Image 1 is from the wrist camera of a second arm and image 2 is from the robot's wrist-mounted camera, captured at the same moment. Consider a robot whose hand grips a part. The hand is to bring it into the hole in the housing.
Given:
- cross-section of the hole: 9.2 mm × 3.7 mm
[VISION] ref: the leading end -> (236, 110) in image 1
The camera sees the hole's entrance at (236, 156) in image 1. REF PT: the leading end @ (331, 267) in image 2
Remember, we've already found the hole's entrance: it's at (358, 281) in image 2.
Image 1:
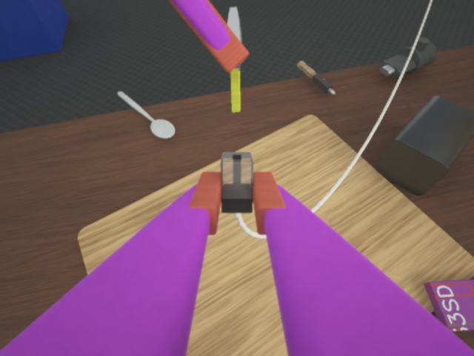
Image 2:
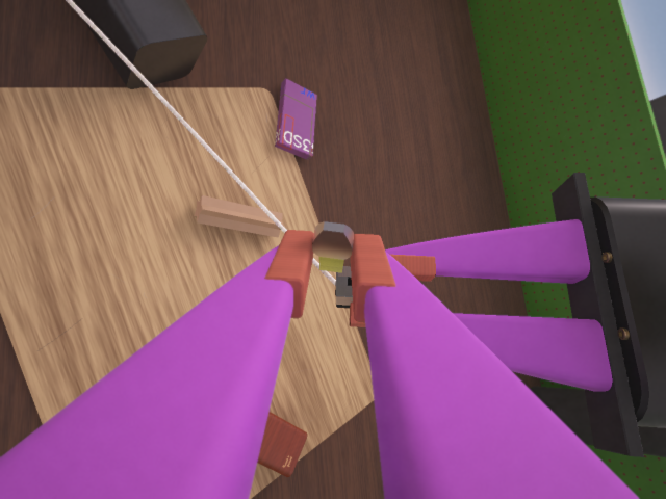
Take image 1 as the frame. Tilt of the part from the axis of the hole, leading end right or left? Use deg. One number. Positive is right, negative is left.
+1
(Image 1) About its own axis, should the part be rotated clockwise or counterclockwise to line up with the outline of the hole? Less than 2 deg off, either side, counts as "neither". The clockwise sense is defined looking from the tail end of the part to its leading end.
counterclockwise
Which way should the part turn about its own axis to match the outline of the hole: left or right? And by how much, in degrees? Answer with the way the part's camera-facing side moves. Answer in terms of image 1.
right, 4 deg
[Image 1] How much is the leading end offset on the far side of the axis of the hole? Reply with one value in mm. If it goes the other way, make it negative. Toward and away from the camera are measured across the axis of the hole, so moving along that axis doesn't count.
+11.4
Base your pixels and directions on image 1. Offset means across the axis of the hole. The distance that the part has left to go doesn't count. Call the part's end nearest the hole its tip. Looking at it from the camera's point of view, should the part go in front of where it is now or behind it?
front
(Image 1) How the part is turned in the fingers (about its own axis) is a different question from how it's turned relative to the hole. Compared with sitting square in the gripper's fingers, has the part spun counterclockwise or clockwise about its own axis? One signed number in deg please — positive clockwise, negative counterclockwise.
+4
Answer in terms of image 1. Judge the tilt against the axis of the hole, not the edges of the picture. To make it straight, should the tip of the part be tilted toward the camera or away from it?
The tip should be tilted 3° toward the camera.
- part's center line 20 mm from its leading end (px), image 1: (235, 65)
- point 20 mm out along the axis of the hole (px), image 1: (236, 112)
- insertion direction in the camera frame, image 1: [0.00, 0.95, 0.32]
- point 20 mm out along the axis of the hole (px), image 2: (360, 268)
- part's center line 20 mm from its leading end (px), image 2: (332, 251)
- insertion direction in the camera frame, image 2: [0.02, 0.35, 0.94]
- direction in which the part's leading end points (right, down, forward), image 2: [-0.02, 0.33, 0.94]
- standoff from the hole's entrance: 19.7 mm
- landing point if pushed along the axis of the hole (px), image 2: (332, 281)
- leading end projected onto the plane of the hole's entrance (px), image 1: (236, 151)
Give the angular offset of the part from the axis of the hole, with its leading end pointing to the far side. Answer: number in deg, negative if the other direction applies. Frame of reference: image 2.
+1
